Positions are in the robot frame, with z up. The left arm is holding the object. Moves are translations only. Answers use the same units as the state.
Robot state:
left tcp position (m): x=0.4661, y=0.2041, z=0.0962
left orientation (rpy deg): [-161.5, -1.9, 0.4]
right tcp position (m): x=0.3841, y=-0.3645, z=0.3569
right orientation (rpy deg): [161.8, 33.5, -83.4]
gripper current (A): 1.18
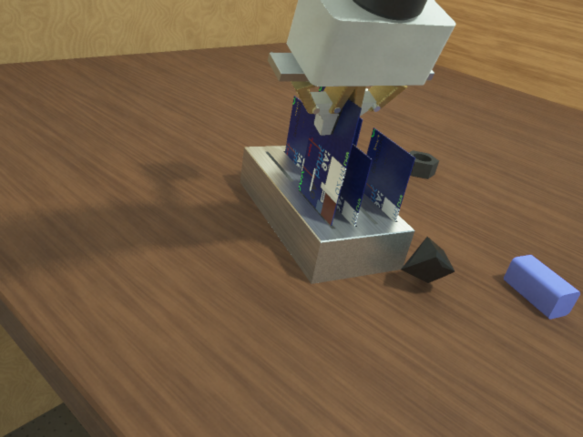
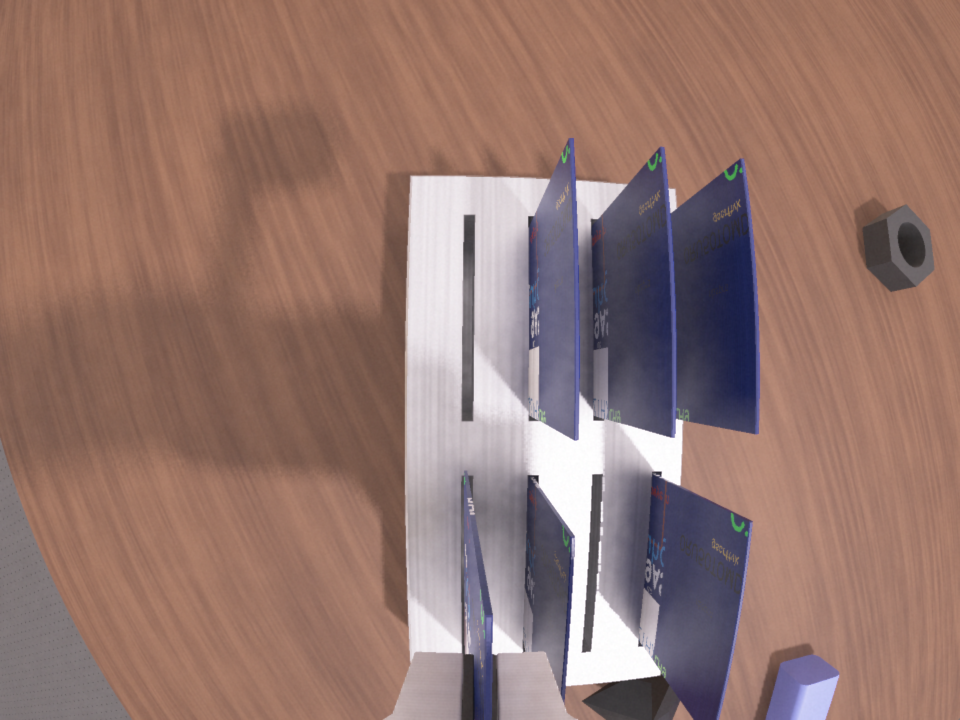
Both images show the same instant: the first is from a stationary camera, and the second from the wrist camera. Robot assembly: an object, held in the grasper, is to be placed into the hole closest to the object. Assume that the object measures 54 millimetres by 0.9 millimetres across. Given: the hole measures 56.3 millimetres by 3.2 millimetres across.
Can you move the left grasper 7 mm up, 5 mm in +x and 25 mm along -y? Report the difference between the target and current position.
x=0.0050, y=-0.0250, z=0.0070

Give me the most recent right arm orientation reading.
[161.8, 33.5, -83.4]
